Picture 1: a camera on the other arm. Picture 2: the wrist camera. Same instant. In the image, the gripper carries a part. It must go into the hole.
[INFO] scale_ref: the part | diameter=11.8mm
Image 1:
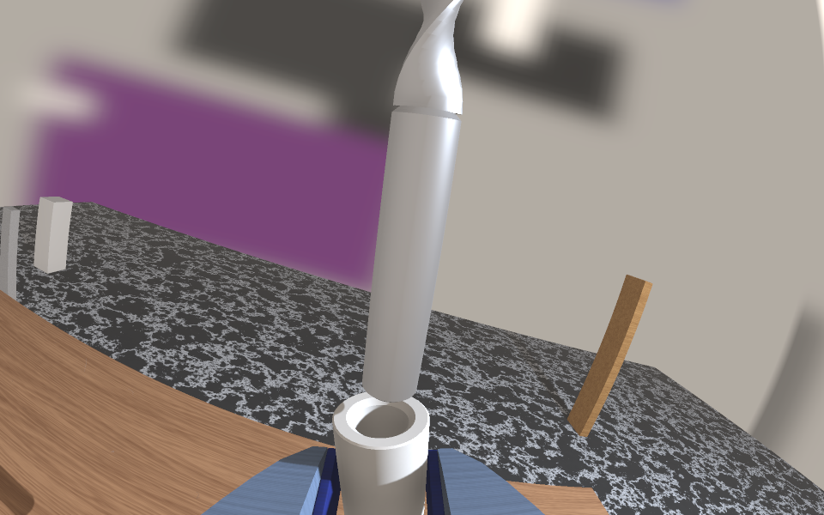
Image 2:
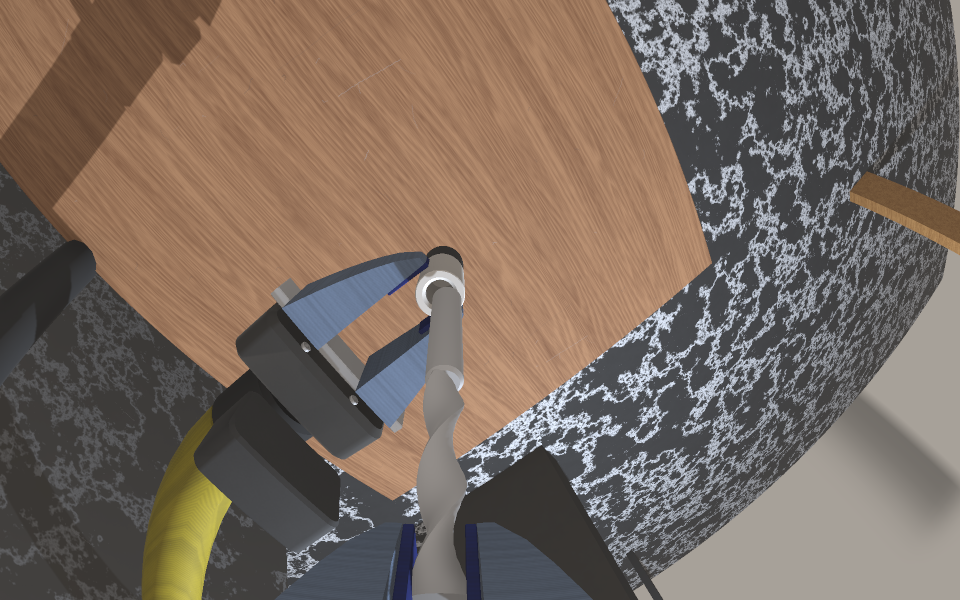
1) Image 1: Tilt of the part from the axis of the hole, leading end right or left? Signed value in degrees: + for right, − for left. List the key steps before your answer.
Leading end at (388,388)
50 mm back along its center line: (422,147)
If it were straight, that would be at (387,145)
The difference has a component of 33.4 px right
At about 5.71 px/mm, that's 33.4 / 5.71 = 5.8 mm
Its rear end leans asin(5.8 / 50) = 7° that way, so its leading end points left
=> -7
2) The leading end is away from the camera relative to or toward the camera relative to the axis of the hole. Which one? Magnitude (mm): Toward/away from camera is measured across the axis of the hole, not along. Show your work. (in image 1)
Image 1: leading end at (388,388), hole at (380,416)
Image 2: leading end at (446,298), hole at (439,294)
Let g be the gap along the axis, d the offset away from image 1's camera, and s the offset to the right in image 1
s ≈ 1.9 mm
In image 1 it looks 6.1 mm out along the axis: 0.79 g + 0.61 d - 0.01 s = 6.1
In image 2 it looks 1.3 mm out along the axis: 0.3 g - 0.69 d + 0.66 s = 1.3
Solving: g = 5.8 mm, d = 2.5 mm
=> 2.5 mm away
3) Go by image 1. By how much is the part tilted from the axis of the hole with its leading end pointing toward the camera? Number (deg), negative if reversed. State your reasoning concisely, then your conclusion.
If it were straight, the part would be seen about 56° from end-on
It's seen about 51° from end-on
Its rear end leans 56 - 51 = 5° toward the camera, so its leading end points away from the camera
=> -5
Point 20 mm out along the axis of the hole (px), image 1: (378,334)
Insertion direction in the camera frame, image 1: [0.00, 0.97, 0.25]
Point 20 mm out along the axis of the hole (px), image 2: (438,310)
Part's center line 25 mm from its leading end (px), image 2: (445,329)
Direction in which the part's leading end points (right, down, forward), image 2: [-0.02, -0.45, 0.89]
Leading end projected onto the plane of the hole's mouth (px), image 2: (447,294)
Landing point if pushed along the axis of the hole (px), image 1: (389,409)
